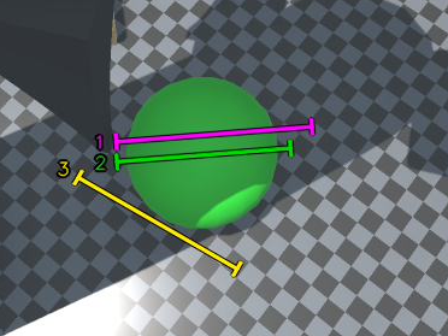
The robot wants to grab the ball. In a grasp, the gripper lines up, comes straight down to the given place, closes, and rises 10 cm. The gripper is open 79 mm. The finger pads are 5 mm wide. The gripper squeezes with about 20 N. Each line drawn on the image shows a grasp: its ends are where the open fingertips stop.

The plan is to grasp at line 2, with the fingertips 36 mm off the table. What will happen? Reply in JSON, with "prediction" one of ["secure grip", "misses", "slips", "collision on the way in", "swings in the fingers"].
{"prediction": "secure grip"}
